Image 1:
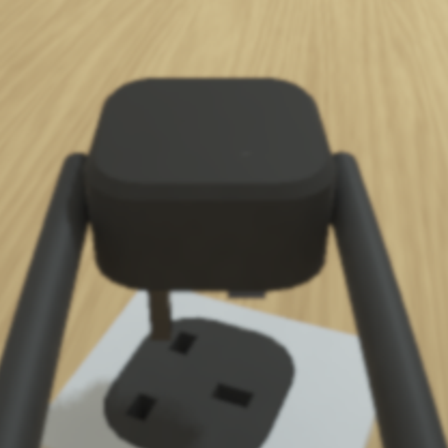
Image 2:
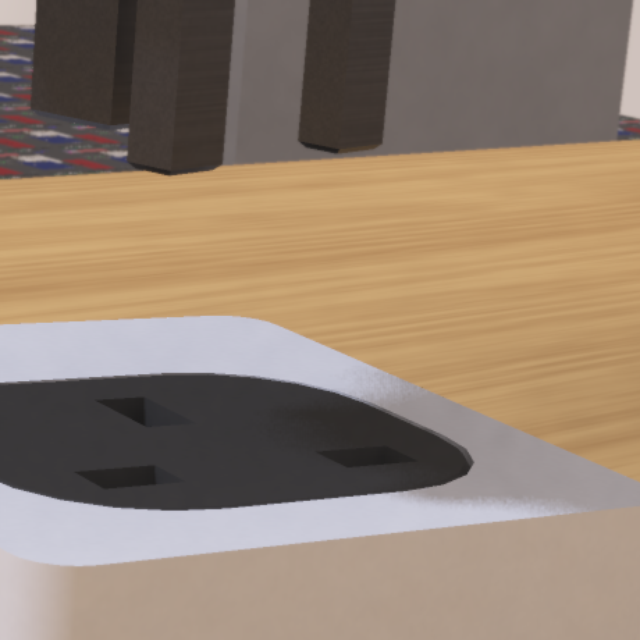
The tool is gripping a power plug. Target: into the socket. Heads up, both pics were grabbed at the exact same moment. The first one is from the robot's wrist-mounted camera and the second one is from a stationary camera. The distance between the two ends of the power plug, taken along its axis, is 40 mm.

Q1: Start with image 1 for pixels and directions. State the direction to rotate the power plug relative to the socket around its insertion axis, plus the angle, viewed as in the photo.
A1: clockwise, 23°

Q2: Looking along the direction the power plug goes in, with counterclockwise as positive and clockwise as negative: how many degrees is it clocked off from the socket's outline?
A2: 23°

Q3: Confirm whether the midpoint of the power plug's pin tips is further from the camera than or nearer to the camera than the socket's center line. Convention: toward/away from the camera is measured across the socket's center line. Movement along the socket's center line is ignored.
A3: Further
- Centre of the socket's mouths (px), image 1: (201, 385)
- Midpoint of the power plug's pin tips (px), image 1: (210, 294)
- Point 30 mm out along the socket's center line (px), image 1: (199, 288)
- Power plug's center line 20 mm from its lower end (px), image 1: (210, 216)
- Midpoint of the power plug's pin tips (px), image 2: (161, 137)
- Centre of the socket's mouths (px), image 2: (191, 435)
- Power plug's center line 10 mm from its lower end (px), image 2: (170, 10)
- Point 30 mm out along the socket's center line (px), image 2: (219, 70)
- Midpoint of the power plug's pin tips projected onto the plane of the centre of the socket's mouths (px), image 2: (139, 437)
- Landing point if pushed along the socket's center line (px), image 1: (210, 372)

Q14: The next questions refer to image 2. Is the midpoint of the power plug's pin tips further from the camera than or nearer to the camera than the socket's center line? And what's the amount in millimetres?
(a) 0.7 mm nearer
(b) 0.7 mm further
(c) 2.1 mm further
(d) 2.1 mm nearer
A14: d

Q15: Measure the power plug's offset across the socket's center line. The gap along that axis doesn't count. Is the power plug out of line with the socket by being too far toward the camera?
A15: Yes
